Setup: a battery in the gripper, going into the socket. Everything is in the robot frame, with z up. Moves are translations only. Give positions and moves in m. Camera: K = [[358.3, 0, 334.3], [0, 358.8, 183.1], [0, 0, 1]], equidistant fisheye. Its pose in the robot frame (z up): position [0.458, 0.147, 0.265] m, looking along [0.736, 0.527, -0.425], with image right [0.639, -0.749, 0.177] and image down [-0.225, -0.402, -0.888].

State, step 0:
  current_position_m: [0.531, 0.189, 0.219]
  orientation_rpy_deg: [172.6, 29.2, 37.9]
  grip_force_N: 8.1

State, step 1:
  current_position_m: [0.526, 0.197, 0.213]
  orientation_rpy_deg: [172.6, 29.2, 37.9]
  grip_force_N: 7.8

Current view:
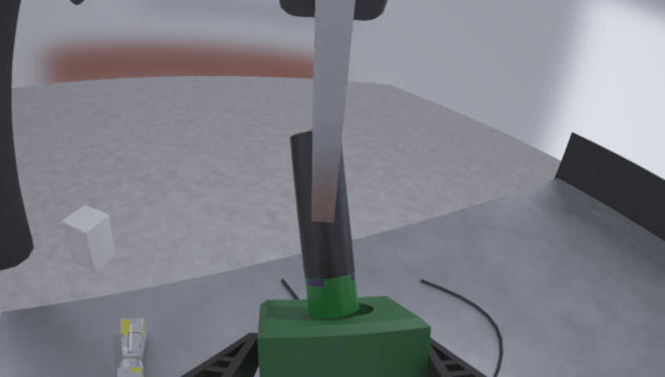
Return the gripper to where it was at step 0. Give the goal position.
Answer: [0.531, 0.189, 0.219]

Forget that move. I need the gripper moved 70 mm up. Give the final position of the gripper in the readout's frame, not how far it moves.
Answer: [0.526, 0.197, 0.283]
